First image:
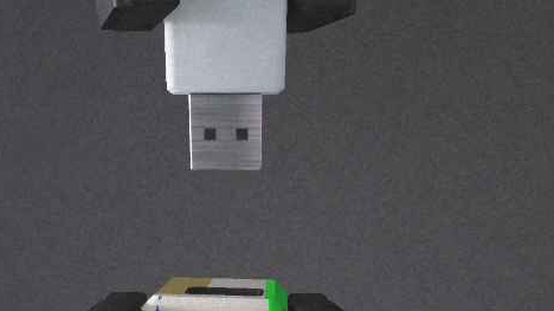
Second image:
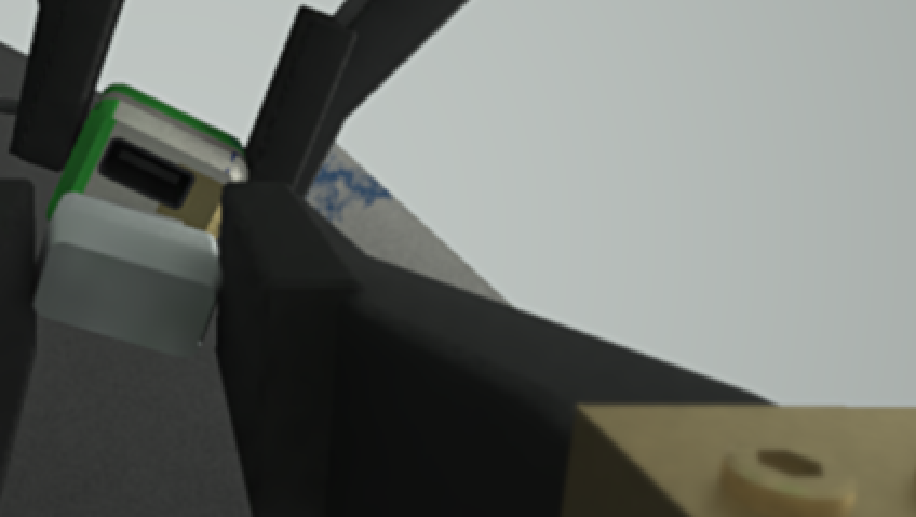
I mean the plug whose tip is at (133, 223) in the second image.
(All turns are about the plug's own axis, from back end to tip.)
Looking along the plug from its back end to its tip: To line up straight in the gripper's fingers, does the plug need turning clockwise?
no
